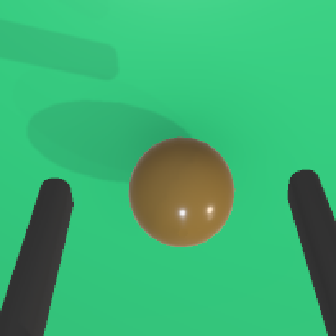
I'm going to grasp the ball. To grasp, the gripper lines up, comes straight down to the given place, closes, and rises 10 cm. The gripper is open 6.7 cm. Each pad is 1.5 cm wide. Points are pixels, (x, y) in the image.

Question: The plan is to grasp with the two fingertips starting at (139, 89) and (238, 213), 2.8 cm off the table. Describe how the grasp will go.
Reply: It slips out as the fingers close.
